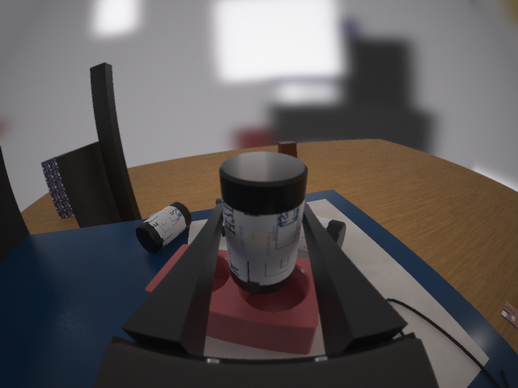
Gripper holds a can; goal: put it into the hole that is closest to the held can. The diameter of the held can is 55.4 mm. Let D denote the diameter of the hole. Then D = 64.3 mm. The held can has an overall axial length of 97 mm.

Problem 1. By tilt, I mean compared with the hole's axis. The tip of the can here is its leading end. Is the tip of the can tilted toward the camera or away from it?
away
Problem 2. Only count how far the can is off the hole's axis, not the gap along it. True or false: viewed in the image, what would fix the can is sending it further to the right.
True
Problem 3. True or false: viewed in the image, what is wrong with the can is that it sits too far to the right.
False
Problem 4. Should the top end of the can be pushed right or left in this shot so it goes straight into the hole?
Left.
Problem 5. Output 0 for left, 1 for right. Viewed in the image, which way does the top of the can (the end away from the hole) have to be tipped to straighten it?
0
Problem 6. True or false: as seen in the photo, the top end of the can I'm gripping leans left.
False
